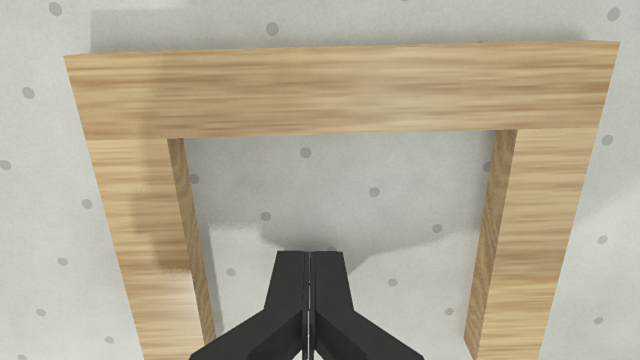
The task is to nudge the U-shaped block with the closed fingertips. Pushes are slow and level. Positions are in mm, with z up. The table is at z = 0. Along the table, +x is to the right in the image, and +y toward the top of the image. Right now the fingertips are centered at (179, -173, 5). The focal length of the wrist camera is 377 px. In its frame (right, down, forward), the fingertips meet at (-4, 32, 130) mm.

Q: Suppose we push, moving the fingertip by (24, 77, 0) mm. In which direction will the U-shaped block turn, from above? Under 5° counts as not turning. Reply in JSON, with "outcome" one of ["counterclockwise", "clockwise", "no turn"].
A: {"outcome": "no turn"}

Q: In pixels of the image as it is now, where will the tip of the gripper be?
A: (394, 34)

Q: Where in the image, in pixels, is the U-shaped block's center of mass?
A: (341, 189)
